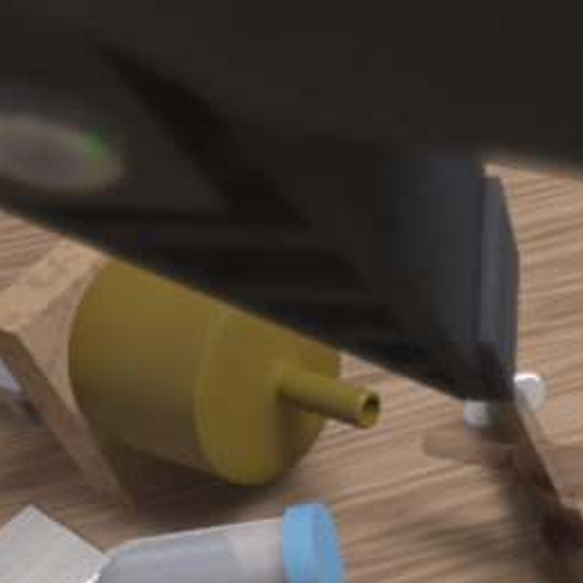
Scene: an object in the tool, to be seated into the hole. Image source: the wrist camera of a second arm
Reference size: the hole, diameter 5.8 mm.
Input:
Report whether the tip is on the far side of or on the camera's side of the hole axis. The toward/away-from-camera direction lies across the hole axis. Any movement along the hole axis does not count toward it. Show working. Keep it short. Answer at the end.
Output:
Tip at (427, 444), hole at (370, 410)
Gap along the axis ≈ 12.2 mm
Pushed straight in, it lands at (378, 429)
Its miss has a component of 13.0 px away from the camera
Scale that way ≈ 2.63 px/mm
Offset = 13.0 / 2.63 = 4.9 mm
So: Far side
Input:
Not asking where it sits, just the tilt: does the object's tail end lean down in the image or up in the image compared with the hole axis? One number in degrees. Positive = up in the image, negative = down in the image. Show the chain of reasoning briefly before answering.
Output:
Tip at (427, 444)
30 mm back along its center line: (556, 468)
If it were straight, that would be at (555, 483)
The difference has a component of 14.3 px up in the image
At about 4.99 px/mm, that's 14.3 / 4.99 = 2.9 mm
Its tail end leans asin(2.9 / 30) = 6° that way, so its tip points down in the image
So: 6
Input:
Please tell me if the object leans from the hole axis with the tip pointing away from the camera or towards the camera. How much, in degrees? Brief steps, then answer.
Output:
Tip at (427, 444)
30 mm back along its center line: (556, 468)
If it were straight, that would be at (555, 483)
The difference has a component of 1.8 px towards the camera
At about 1.92 px/mm, that's 1.8 / 1.92 = 0.9 mm
Its tail end leans asin(0.9 / 30) = 2° that way, so its tip points away from the camera
So: Away, 2°
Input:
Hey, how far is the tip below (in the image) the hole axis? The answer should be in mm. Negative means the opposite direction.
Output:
3.2
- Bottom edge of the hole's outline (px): (366, 423)
